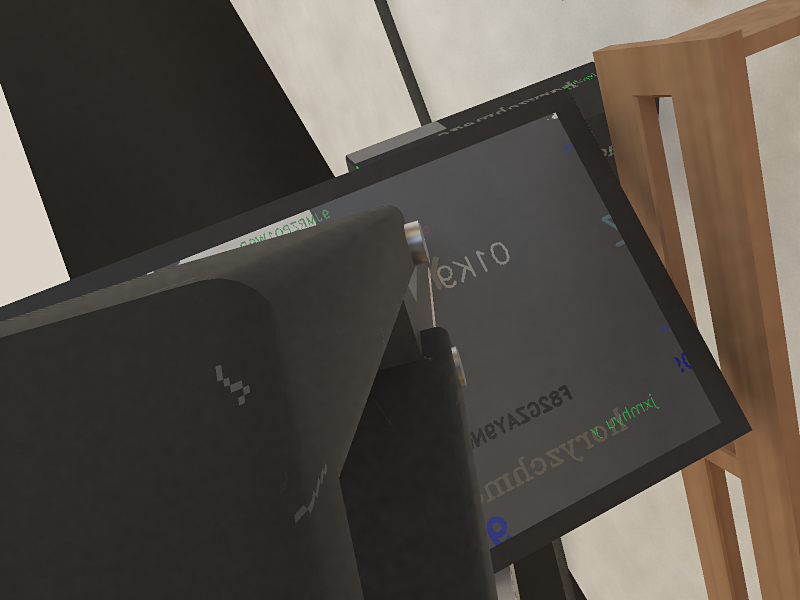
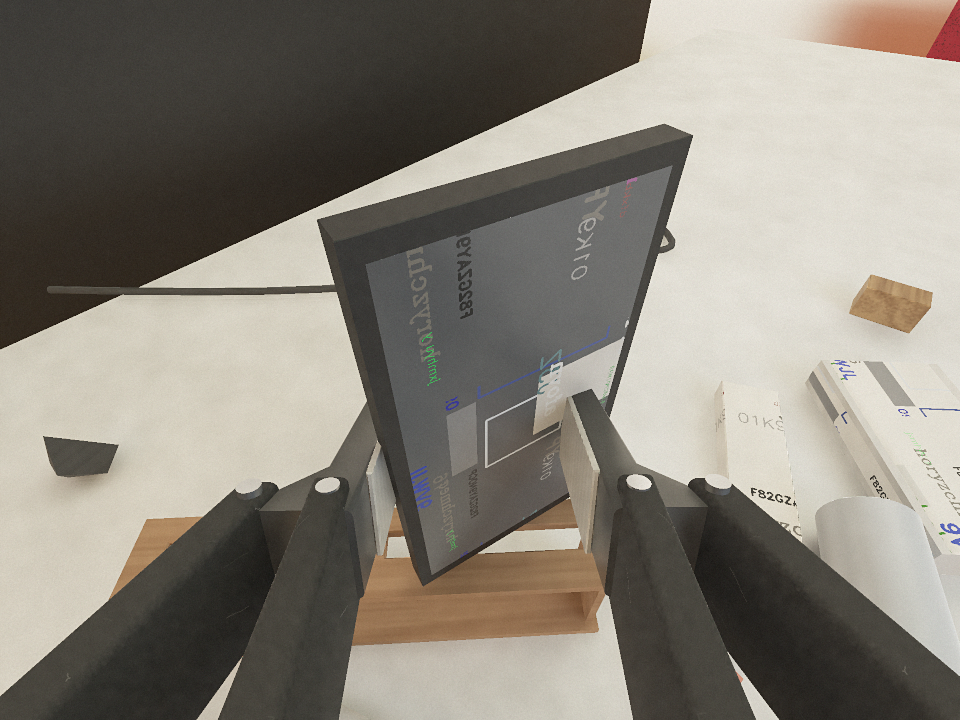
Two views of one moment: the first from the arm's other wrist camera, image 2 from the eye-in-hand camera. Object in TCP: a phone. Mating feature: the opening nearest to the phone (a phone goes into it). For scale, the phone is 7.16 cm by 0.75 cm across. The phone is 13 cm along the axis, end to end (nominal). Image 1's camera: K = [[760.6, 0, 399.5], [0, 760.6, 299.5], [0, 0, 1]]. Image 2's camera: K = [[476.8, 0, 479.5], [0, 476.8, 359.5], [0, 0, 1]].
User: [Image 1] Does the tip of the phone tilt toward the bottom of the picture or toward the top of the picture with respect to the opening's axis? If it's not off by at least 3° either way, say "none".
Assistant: none

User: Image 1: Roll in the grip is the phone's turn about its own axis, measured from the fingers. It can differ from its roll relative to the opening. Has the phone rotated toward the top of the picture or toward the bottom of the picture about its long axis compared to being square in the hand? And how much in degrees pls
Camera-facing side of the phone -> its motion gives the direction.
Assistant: Up, 31°

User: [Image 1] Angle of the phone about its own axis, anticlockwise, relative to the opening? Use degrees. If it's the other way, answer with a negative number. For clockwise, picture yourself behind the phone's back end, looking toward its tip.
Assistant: 29

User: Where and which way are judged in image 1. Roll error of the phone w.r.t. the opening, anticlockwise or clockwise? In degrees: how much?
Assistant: Anticlockwise, 29°

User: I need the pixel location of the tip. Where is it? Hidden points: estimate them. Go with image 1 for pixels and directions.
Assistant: [647, 258]

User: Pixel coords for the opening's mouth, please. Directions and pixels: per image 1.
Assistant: [687, 287]

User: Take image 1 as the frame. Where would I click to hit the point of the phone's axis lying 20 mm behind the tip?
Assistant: [559, 299]

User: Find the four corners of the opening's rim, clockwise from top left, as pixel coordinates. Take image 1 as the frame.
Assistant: [635, 98], [669, 98], [734, 456], [701, 437]

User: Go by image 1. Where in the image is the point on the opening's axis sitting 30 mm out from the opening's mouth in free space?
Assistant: [555, 351]

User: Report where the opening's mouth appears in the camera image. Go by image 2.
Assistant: [486, 539]

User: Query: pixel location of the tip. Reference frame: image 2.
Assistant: [506, 523]

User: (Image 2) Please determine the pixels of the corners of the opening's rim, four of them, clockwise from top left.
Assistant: [386, 532], [584, 522], [589, 547], [384, 557]

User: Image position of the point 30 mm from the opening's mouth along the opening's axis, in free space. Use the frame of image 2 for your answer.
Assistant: [486, 499]

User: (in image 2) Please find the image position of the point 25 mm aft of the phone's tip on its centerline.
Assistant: [509, 488]

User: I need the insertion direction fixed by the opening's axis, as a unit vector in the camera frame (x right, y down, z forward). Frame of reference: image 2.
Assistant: [0.01, 0.70, 0.71]

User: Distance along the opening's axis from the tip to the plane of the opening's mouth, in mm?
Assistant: 4.9 mm

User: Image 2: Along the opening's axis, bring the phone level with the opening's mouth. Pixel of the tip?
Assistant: [506, 529]

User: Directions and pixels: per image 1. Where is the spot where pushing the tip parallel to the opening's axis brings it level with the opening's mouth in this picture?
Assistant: [668, 248]

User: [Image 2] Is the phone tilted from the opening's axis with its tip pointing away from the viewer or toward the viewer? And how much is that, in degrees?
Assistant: 0°

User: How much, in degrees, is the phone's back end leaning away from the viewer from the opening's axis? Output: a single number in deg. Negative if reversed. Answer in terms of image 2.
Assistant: 0
